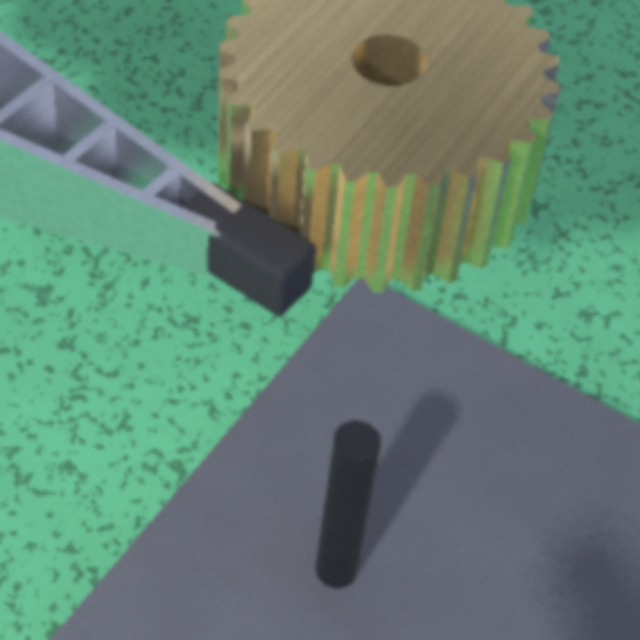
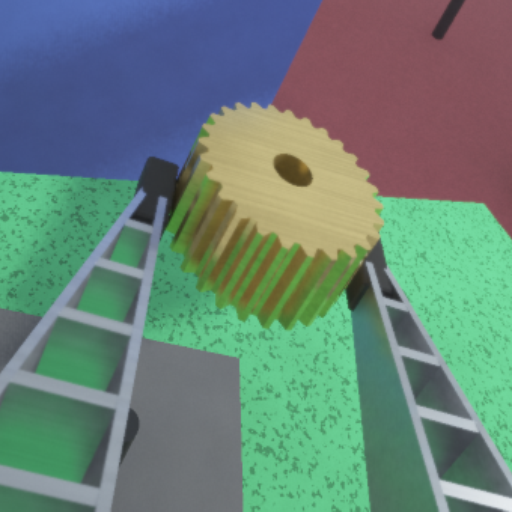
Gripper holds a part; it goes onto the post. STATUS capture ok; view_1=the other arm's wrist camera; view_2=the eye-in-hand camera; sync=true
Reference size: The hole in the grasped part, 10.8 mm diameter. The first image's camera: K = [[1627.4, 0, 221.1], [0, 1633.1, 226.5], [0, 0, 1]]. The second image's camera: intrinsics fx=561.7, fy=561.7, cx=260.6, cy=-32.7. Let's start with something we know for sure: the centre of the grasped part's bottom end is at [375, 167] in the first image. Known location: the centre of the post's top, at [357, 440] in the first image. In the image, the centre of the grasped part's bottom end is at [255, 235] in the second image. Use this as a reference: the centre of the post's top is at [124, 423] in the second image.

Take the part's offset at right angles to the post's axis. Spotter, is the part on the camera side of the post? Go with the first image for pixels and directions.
Yes
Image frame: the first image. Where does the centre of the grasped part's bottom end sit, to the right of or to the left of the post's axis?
left
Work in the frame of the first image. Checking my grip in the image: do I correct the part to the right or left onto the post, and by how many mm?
Right, 4.2 mm
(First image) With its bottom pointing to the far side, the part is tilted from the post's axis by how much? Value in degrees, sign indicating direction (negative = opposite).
1
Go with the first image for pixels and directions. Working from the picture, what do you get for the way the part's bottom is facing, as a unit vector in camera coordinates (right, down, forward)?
[-0.01, 0.65, 0.76]
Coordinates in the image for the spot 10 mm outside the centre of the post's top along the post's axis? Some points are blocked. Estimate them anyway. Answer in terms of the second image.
[134, 404]
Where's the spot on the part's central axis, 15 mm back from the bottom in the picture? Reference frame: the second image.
[279, 193]
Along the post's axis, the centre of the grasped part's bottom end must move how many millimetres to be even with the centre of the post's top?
85.3 mm
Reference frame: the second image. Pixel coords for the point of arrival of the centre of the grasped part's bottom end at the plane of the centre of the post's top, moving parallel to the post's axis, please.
[152, 430]
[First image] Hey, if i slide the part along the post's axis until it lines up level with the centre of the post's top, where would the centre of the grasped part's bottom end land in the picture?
[331, 470]
